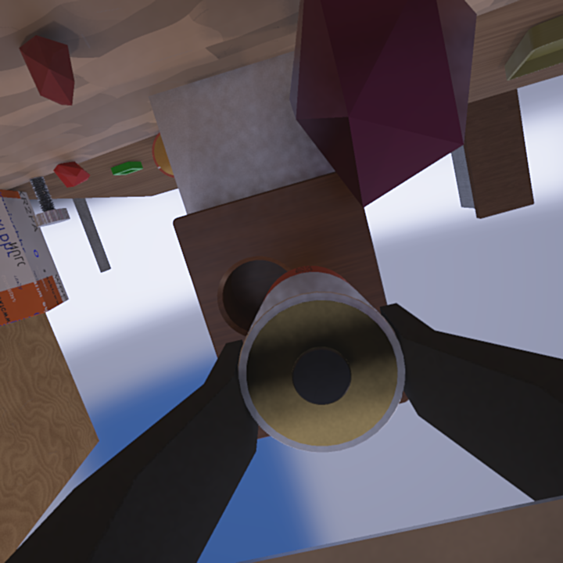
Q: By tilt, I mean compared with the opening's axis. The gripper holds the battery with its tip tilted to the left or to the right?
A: The tip is tilted to the right.
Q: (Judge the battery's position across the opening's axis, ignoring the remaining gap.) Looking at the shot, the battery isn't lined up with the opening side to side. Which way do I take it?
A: Left
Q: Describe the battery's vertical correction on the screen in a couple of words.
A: Move it down
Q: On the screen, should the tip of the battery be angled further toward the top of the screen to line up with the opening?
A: Yes
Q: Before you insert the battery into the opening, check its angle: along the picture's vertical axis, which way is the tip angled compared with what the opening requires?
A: Down
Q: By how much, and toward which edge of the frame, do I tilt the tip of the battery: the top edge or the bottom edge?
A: 5° toward the top edge
